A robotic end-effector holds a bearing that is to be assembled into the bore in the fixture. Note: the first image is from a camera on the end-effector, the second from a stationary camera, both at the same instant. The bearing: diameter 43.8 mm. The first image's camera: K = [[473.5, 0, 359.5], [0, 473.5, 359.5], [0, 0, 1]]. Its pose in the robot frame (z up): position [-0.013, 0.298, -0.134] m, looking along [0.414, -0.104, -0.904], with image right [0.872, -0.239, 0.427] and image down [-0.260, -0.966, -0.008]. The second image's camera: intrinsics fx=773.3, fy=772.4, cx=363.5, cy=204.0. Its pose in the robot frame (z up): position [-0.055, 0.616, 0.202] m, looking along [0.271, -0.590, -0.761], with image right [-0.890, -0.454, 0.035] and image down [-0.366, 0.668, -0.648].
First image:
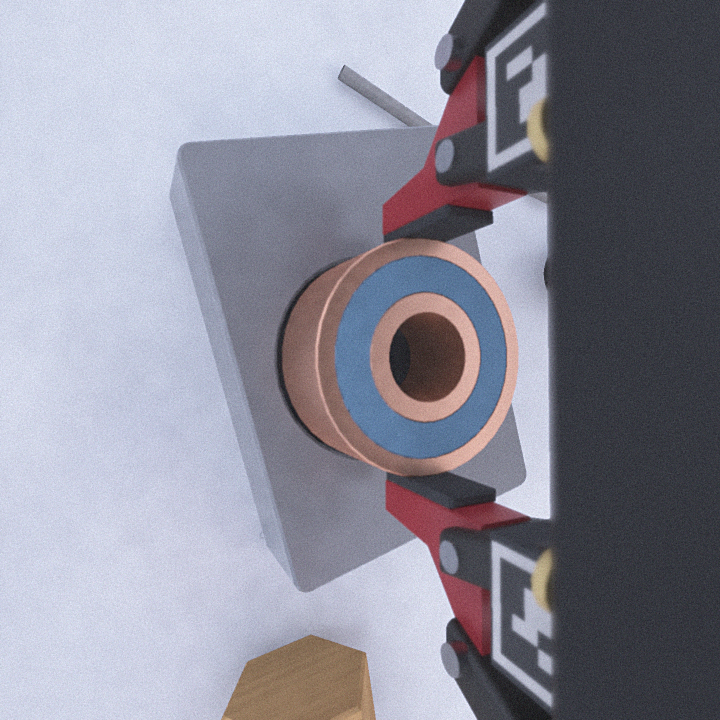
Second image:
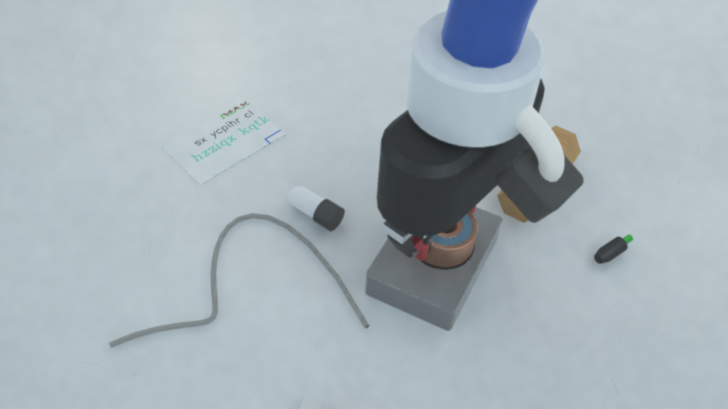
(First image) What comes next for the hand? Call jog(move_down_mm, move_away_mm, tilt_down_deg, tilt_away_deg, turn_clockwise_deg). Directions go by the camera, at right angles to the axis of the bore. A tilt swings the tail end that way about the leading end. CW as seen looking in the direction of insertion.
jog(0.0, -0.1, 0, 0, 0)
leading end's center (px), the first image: (378, 357)
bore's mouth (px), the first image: (374, 357)
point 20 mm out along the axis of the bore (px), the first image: (423, 356)
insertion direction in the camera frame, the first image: [-0.43, 0.01, 0.90]
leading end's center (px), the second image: (442, 241)
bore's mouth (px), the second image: (442, 243)
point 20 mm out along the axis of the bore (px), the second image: (445, 225)
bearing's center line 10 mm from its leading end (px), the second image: (444, 233)
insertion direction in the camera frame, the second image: [-0.04, 0.65, 0.76]
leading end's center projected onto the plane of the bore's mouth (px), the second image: (442, 243)
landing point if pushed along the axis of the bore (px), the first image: (375, 357)
